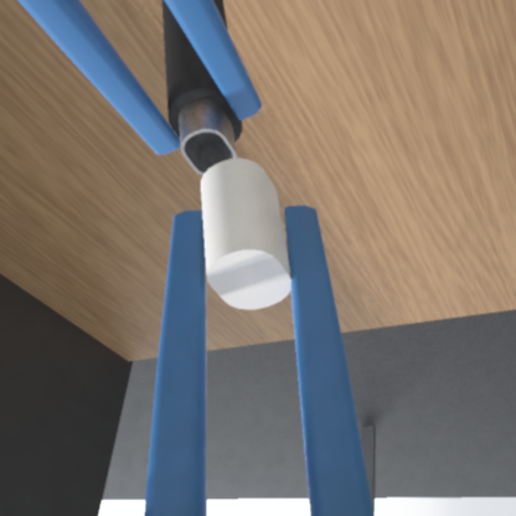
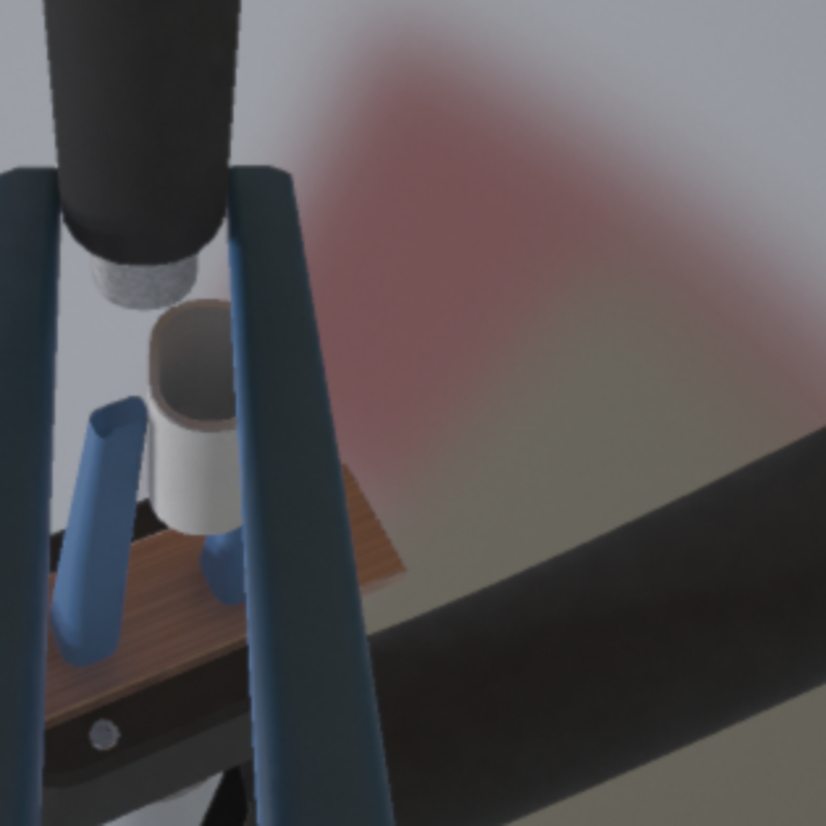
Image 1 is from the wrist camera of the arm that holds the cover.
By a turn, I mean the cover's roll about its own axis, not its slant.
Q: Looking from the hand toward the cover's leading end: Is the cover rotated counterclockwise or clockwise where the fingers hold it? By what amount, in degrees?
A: 24 degrees counterclockwise
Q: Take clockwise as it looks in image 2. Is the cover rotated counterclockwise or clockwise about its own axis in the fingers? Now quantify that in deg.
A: 24 degrees clockwise
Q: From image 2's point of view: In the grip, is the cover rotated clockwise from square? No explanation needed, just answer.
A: Yes
